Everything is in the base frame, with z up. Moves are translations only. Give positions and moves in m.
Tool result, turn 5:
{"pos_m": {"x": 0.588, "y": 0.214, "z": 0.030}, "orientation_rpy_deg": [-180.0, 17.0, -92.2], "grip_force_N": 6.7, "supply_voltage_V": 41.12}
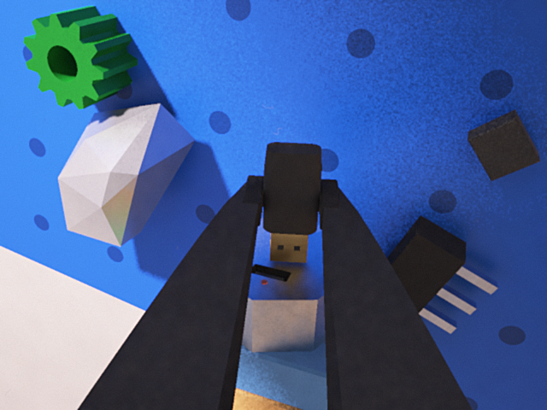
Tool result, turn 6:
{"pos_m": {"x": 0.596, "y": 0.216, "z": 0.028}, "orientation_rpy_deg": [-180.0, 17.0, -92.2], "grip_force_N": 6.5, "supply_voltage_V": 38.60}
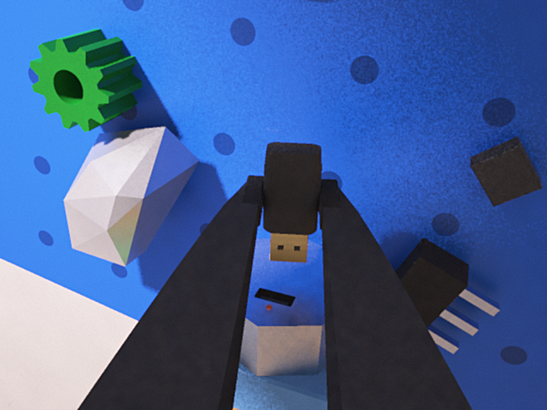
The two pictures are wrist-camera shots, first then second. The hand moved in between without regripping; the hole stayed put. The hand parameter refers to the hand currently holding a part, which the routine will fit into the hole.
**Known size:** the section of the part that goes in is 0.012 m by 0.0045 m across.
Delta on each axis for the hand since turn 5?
{"x": 0.008, "y": 0.002, "z": -0.002}
